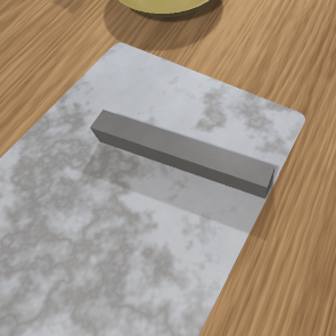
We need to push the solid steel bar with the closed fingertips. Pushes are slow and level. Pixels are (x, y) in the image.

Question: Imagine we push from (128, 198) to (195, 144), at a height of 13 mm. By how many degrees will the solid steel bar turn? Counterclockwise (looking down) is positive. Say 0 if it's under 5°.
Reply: 0
